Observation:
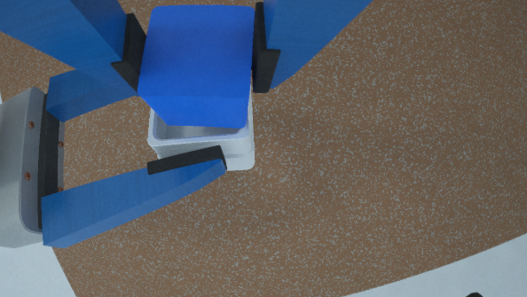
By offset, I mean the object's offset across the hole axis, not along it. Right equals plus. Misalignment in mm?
6.1 mm
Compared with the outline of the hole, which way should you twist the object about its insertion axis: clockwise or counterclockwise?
Twist it counterclockwise.
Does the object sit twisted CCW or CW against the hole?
It sits twisted 5.8° CW.
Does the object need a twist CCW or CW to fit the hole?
It needs a 5.8° twist CCW.
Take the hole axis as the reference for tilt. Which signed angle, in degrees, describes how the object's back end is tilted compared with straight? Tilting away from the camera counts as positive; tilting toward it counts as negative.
-14.1°
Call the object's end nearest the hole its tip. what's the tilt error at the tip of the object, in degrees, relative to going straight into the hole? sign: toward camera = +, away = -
-14.1°
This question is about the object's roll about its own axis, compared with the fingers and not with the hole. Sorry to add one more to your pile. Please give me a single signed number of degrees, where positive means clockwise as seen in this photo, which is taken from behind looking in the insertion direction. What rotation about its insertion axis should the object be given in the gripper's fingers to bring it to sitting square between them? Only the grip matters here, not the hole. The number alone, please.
-5.8
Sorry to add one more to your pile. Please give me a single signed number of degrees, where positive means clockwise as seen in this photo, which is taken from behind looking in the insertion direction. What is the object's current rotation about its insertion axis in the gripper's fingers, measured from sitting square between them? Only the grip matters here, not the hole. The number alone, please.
5.8
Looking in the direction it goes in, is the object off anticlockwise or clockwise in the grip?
clockwise
